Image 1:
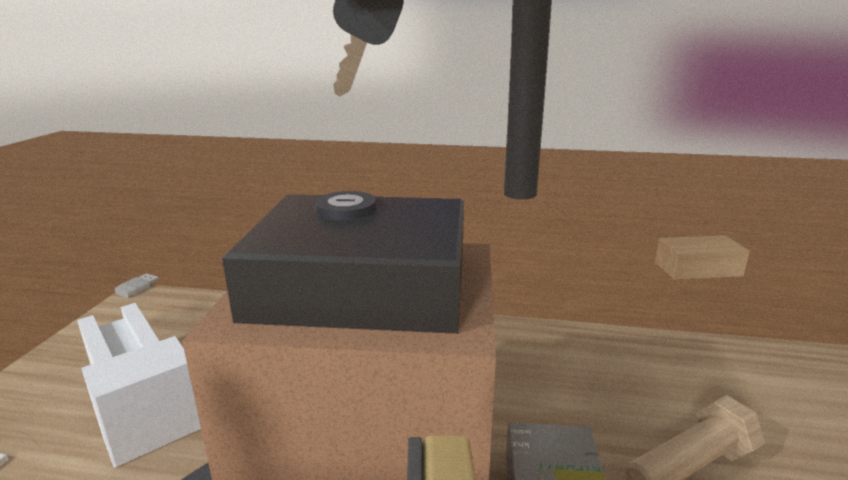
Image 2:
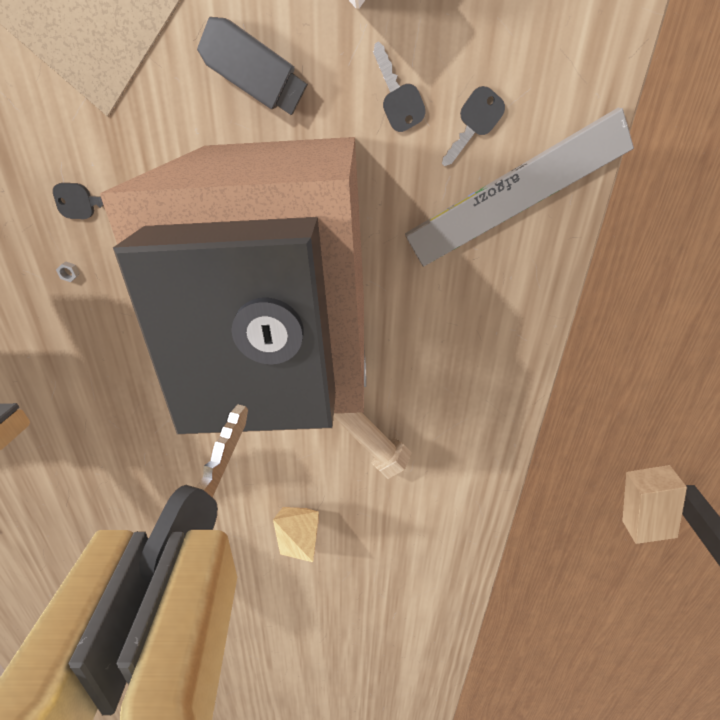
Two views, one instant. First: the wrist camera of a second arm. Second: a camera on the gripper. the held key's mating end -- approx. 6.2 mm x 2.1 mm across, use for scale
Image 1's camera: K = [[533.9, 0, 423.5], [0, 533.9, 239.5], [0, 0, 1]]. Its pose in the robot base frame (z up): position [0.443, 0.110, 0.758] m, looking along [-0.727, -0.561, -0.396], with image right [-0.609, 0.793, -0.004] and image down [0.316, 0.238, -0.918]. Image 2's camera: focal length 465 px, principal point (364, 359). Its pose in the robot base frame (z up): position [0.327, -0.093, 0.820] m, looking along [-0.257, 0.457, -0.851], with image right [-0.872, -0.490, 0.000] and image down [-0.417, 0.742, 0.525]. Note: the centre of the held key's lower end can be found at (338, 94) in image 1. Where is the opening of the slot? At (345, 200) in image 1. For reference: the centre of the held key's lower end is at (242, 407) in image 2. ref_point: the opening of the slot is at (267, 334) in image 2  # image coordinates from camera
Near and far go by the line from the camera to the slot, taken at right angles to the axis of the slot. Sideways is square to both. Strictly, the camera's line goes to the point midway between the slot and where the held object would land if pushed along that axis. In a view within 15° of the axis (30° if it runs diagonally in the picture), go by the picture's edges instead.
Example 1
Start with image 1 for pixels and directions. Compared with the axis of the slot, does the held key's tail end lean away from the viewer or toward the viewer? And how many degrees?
25° toward

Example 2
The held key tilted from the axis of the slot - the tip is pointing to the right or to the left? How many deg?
20° left

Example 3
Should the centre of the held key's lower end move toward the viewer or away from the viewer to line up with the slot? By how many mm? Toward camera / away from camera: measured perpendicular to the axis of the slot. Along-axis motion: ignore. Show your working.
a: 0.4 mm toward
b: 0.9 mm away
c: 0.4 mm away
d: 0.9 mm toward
Image 1: tip at (338, 94), slot at (345, 200)
Image 2: tip at (242, 407), slot at (267, 334)
Let g be the gap along the axis, d the offset away from image 1's camera, and s the offset to the right in image 1
s ≈ -0.1 mm
In image 1 it looks 34.6 mm out along the axis: 0.95 g + 0.32 d = 34.6
In image 2 it looks 0.6 mm across the axis (right is positive): 0.76 d + 0.65 s = 0.6
Solving: g = 36.1 mm, d = 0.9 mm
=> d
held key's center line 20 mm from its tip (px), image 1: (357, 38)
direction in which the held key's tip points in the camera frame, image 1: [-0.39, 0.66, 0.65]
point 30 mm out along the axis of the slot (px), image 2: (245, 392)
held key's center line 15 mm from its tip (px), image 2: (215, 466)
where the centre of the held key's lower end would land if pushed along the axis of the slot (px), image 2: (269, 333)
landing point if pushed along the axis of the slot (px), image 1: (345, 199)

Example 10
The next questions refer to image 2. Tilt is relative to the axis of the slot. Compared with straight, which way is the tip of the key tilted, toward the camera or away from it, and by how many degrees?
Toward the camera, 31°

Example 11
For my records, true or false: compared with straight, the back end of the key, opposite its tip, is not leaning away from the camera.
False
